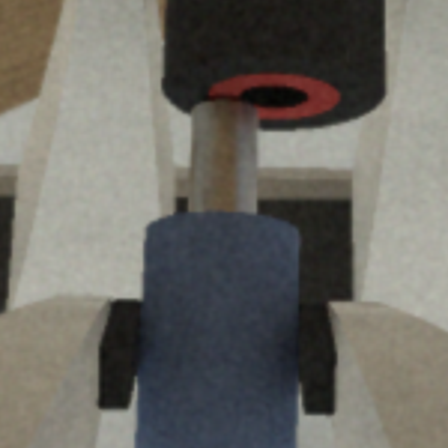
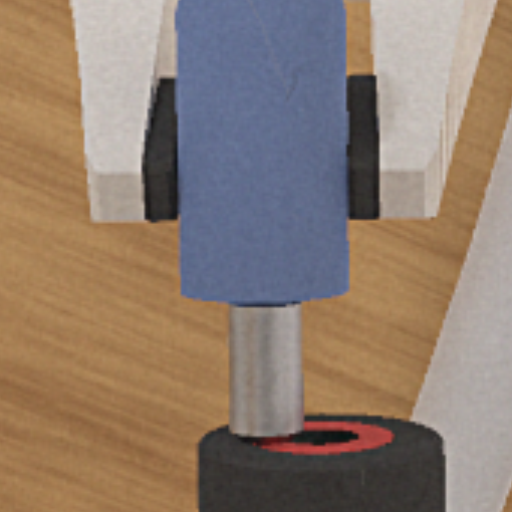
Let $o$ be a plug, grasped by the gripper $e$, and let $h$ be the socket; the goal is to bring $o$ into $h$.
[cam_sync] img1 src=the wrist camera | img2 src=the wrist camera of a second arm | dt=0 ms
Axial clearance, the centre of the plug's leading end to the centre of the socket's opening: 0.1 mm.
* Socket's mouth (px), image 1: (273, 96)
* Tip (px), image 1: (225, 102)
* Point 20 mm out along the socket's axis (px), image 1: (270, 342)
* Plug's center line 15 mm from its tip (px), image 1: (220, 282)
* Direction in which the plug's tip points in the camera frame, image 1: [0.02, -0.90, 0.43]
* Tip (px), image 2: (267, 439)
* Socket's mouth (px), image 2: (320, 437)
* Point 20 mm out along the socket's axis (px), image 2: (317, 168)
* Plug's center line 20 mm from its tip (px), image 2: (262, 168)
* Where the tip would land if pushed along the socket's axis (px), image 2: (267, 441)
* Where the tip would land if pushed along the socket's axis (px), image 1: (225, 100)

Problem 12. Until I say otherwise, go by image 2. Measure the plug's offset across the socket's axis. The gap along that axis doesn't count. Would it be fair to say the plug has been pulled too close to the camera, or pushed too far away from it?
pulled

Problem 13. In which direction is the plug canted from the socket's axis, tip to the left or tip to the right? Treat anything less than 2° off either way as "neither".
neither
